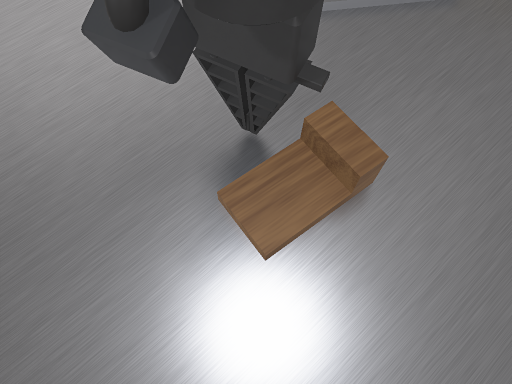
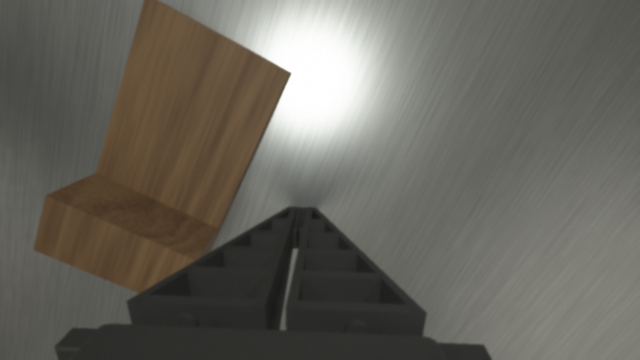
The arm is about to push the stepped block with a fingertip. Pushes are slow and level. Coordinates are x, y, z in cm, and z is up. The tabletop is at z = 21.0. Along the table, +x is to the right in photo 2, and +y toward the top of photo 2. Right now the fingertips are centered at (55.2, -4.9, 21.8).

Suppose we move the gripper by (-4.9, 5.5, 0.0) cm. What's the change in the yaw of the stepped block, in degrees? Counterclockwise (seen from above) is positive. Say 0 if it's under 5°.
45

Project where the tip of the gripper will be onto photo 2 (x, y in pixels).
(172, 84)

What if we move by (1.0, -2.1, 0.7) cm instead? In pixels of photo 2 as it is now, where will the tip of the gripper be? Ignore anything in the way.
(323, 266)
